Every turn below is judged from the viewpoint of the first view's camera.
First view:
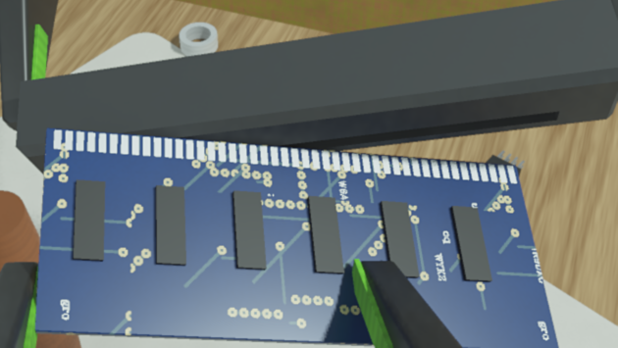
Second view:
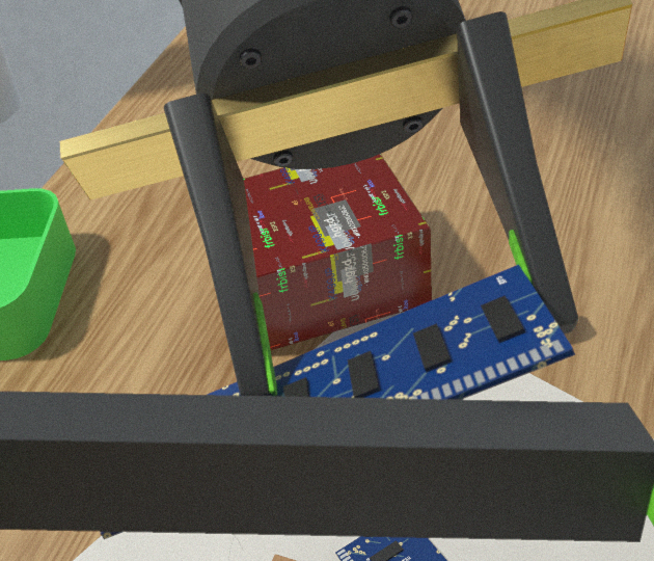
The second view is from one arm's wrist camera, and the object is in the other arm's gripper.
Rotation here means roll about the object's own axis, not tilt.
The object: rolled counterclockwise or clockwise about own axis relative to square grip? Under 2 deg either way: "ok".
Clockwise
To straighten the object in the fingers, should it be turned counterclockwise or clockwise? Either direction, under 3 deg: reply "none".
Counterclockwise
